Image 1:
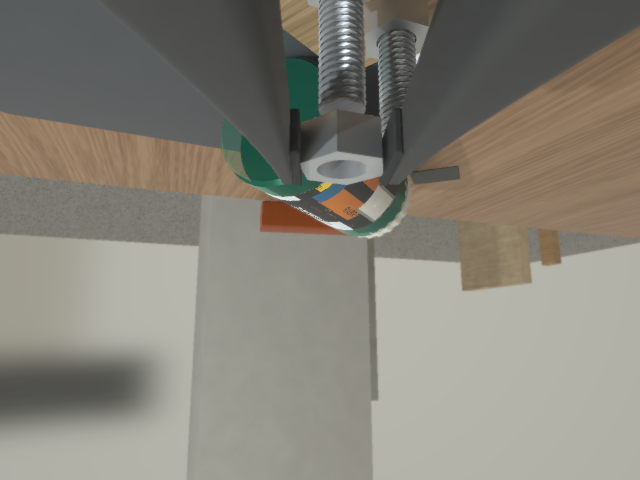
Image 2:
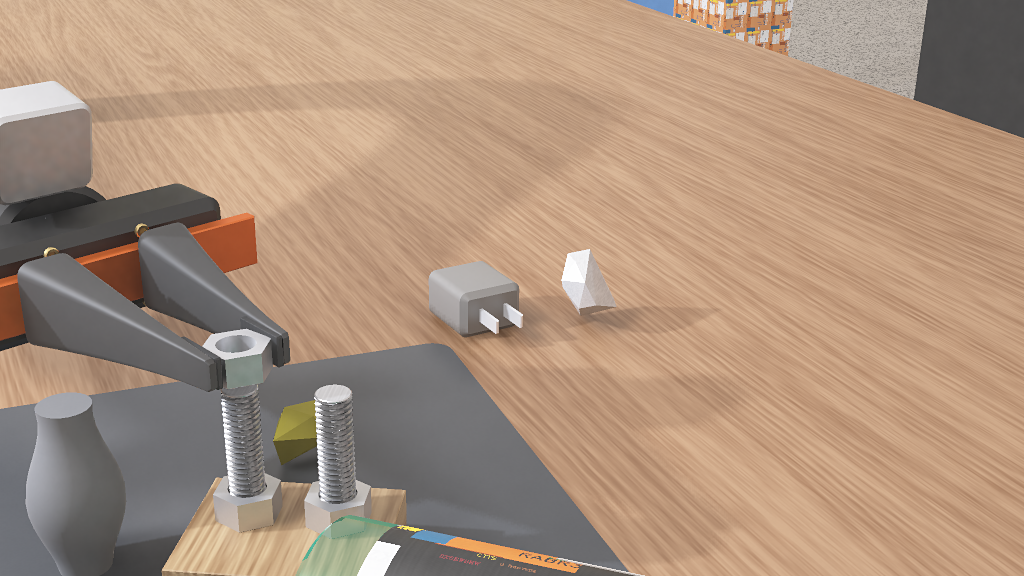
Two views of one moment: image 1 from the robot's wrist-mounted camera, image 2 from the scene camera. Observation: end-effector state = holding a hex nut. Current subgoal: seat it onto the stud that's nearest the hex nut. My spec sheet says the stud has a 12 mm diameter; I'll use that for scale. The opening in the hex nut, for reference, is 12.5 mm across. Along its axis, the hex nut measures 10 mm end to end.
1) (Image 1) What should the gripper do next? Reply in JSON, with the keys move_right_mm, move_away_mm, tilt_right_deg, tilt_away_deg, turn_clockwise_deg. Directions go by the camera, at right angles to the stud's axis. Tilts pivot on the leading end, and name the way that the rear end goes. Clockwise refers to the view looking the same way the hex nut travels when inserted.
{"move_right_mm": 0.2, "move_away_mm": -0.2, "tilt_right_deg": 0, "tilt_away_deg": 0, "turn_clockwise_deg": 0}
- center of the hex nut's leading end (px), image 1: (341, 130)
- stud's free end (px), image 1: (342, 111)
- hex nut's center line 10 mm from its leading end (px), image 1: (342, 169)
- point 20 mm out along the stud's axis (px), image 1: (343, 189)
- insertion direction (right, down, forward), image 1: [0.00, -0.98, 0.20]
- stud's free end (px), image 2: (239, 387)
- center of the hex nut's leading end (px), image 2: (238, 373)
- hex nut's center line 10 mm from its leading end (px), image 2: (235, 344)
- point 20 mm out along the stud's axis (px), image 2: (234, 329)
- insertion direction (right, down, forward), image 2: [-0.01, 0.92, 0.40]
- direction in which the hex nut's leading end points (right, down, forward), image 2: [-0.02, 0.92, 0.40]
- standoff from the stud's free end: 4.9 mm
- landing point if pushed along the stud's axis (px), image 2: (239, 387)
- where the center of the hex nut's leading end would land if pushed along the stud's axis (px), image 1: (341, 112)
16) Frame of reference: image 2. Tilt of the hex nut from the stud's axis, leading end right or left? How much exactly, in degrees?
0°
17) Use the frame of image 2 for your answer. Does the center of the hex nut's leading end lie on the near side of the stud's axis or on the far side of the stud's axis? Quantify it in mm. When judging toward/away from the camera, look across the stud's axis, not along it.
near side, 0.2 mm
